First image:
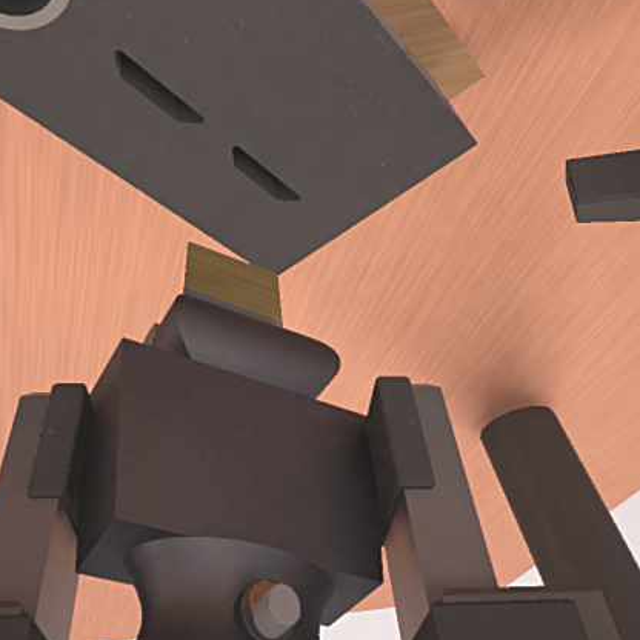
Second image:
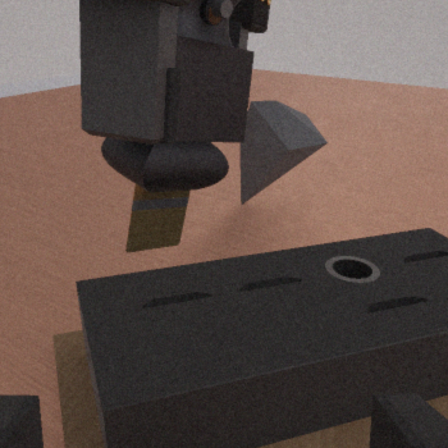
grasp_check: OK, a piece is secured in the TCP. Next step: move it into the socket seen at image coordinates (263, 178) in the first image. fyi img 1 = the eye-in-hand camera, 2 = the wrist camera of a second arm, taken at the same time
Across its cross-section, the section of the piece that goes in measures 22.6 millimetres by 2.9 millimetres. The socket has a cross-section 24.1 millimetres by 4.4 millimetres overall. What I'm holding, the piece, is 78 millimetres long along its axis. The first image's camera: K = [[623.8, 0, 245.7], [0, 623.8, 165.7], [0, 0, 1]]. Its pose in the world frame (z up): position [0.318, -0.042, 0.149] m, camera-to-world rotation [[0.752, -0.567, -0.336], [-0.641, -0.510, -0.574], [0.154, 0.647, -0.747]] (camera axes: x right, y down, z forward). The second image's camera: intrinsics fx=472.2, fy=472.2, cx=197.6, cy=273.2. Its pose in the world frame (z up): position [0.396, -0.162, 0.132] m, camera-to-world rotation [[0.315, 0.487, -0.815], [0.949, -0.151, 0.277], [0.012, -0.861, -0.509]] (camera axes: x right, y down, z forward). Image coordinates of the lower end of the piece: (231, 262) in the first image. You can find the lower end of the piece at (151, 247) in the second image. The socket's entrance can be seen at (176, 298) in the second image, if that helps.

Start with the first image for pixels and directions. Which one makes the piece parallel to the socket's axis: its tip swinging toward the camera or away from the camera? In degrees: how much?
toward, 10°
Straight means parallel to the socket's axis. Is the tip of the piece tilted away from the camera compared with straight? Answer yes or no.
yes
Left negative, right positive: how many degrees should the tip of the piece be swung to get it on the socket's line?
-6°
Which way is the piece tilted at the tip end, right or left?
Right
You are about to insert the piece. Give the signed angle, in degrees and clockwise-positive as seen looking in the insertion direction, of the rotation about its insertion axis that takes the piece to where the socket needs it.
+22°
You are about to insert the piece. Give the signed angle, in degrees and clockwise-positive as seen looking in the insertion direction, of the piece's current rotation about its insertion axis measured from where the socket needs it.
-22°
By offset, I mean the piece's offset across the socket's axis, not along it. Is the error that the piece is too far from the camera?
Yes
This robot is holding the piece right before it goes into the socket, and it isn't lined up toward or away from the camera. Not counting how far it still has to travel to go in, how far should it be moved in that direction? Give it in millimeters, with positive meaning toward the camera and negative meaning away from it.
+12 mm
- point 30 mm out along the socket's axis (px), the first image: (291, 282)
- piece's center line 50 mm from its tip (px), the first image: (232, 473)
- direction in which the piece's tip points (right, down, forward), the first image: [-0.02, -0.53, 0.85]
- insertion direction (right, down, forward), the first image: [-0.15, -0.65, 0.75]
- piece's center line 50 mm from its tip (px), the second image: (177, 93)
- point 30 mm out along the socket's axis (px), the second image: (175, 214)
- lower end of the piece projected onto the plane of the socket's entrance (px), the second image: (152, 277)
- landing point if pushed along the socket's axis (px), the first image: (224, 224)
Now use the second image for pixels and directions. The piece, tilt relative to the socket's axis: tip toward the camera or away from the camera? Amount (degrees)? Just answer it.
toward, 3°
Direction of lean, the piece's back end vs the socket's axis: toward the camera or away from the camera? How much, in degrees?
away, 3°
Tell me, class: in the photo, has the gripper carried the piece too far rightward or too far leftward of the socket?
It has carried it too far leftward.
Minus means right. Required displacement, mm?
-8 mm
